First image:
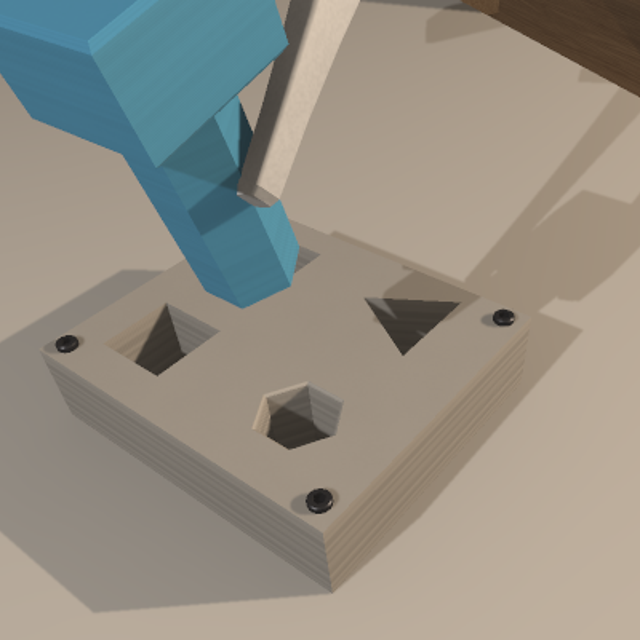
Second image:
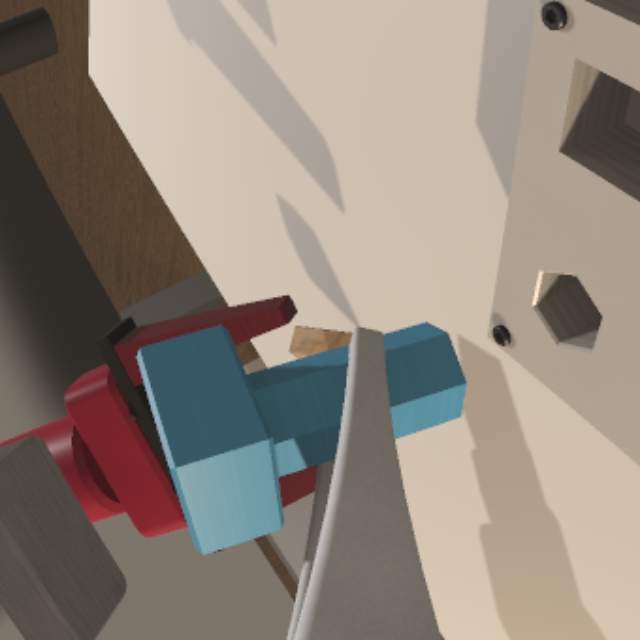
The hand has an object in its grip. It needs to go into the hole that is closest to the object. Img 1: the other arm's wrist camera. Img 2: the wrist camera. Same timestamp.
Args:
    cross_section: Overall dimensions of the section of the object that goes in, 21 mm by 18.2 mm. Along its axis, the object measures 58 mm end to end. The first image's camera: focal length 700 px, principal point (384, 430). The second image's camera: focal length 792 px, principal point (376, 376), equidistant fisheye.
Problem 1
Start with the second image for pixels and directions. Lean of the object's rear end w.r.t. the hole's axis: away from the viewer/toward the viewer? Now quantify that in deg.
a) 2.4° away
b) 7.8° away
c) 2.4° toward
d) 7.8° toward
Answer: b
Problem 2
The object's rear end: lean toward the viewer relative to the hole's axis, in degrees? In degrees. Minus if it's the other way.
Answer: -7.8
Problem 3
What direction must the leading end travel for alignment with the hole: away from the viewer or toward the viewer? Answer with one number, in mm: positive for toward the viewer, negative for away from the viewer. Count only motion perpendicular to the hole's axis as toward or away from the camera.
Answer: -4.8
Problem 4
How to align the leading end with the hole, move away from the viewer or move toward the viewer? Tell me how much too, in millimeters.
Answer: 4.8 mm away
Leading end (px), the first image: (252, 268)
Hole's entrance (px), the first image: (298, 414)
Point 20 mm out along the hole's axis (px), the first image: (287, 350)
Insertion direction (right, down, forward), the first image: [0.03, 0.68, 0.74]
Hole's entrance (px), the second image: (566, 311)
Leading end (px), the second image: (443, 369)
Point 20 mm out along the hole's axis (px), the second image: (507, 348)
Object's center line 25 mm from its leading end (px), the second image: (329, 404)
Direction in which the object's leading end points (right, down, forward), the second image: [0.92, -0.28, 0.28]
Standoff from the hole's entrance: 39.2 mm
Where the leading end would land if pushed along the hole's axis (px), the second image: (569, 292)
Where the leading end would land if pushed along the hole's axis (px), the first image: (279, 405)
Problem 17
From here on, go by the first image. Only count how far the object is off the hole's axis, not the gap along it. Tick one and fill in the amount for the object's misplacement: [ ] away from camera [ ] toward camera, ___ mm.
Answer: Away from camera, 4.2 mm
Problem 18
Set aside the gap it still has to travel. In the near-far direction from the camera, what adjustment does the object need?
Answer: Move it nearer the camera.
